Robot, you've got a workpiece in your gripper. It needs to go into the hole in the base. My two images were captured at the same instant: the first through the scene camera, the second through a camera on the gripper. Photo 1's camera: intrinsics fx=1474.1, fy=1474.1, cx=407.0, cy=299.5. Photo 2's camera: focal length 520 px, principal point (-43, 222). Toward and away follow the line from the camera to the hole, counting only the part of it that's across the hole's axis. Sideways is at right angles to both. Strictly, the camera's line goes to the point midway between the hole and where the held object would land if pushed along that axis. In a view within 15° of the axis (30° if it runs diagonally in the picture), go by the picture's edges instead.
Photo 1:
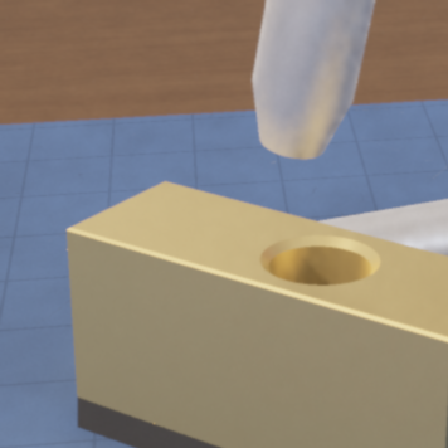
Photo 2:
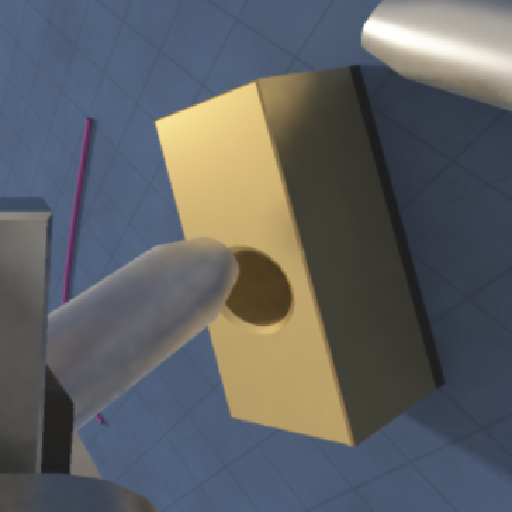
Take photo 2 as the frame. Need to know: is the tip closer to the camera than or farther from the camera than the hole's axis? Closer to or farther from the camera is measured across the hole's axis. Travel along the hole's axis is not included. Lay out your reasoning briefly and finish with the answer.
Photo 2: tip at (211, 262), hole at (247, 290)
Photo 1: tip at (292, 143), hole at (320, 259)
Let g be the gap along the axis, d the offset away from photo 2's camera, and s the offset downward in photo 2
s ≈ -11.3 mm
In photo 2 it looks 4.7 mm out along the axis: 0.63 g + 0.78 d + 0.04 s = 4.7
In photo 1 it looks 28.2 mm out along the axis: 0.91 g - 0.4 d - 0.11 s = 28.2
Solving: g = 24.0 mm, d = -12.8 mm
=> closer
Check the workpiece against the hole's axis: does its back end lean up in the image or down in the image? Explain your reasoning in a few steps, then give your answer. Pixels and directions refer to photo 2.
Tip at (211, 262)
50 mm back along its center line: (89, 349)
If it were straight, that would be at (75, 311)
The difference has a component of 41.2 px down in the image
At about 4.27 px/mm, that's 41.2 / 4.27 = 9.6 mm
Its back end leans asin(9.6 / 50) = 11° that way, so its tip points up in the image
=> down
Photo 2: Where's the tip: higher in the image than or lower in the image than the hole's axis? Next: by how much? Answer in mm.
higher, 11.3 mm
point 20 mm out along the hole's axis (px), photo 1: (321, 182)
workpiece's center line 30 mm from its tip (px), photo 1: (315, 29)
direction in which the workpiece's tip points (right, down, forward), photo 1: [-0.22, 0.83, 0.51]
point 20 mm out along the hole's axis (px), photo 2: (206, 307)
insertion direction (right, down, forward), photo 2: [0.88, -0.20, 0.43]
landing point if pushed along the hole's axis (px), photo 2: (263, 243)
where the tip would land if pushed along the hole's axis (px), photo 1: (291, 233)
